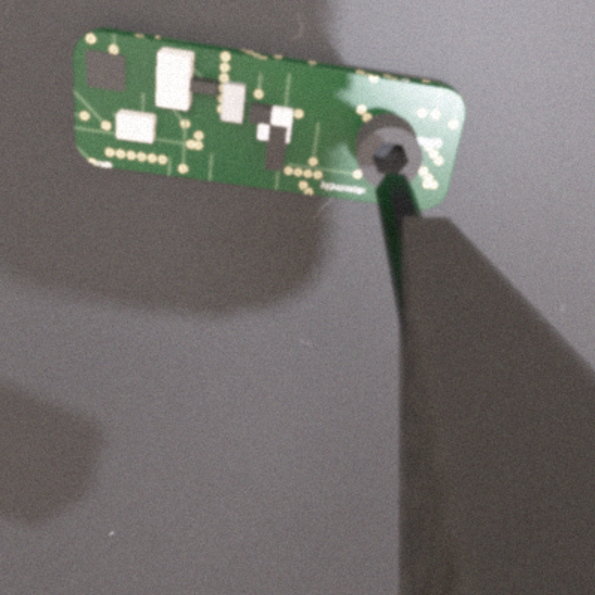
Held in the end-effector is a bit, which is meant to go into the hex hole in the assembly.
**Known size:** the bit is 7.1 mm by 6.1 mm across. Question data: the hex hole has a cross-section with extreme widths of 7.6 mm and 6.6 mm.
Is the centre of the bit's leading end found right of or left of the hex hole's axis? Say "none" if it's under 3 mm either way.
none
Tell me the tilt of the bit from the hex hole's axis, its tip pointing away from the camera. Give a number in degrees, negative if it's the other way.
1
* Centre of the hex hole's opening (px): [390, 159]
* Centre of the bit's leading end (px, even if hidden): [394, 189]
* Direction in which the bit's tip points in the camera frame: [-0.09, -0.45, 0.89]
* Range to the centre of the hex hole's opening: 14.2 cm
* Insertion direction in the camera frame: [-0.09, -0.47, 0.88]
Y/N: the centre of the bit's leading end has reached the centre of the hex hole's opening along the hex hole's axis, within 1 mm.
No
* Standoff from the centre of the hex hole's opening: 0.0148 m
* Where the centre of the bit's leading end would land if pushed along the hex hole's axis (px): [387, 161]
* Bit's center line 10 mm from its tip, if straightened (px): [399, 212]
